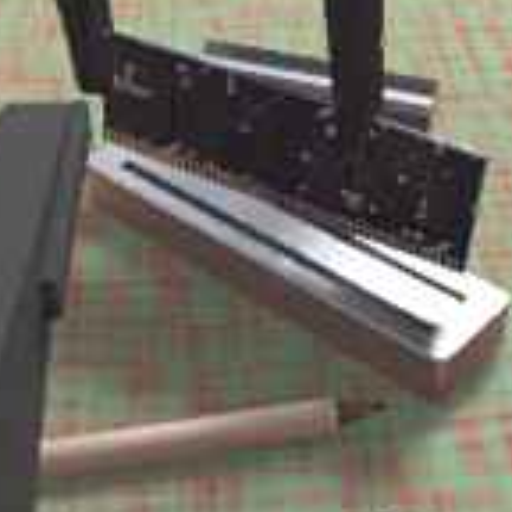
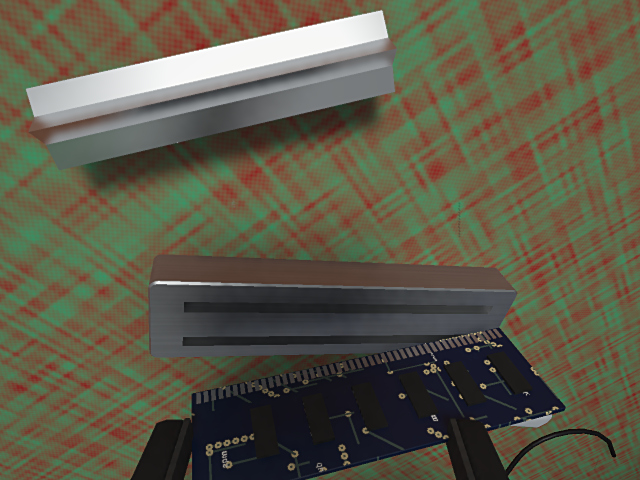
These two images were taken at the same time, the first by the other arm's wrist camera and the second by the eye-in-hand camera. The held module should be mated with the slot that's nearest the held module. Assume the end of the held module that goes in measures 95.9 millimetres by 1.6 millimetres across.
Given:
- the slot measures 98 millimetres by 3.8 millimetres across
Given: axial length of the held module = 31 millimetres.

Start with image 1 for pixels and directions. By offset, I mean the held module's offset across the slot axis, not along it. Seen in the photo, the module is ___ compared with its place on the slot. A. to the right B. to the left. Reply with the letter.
A
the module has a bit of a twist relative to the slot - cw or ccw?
ccw
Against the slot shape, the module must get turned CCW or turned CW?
CW
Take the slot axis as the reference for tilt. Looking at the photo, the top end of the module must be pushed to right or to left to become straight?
left
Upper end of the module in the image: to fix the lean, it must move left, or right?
left
